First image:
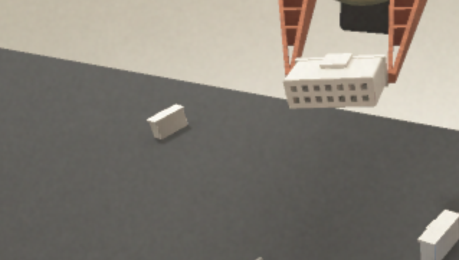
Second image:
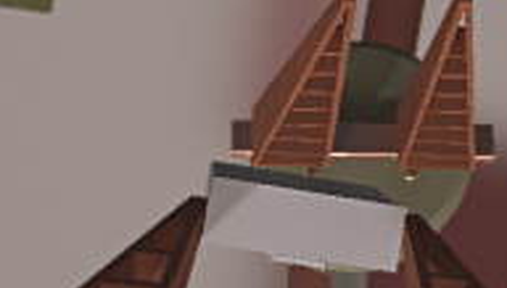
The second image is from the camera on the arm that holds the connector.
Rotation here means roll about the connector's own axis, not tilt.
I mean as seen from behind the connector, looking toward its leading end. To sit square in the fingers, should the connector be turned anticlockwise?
yes
